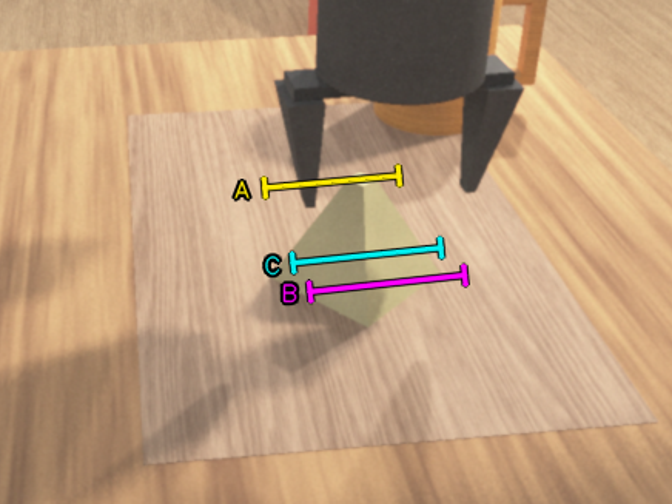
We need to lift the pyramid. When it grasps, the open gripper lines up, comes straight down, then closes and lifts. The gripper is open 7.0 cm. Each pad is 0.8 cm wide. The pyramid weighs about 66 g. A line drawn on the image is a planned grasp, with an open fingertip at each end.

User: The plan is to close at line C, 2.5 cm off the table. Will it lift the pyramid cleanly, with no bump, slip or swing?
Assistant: No
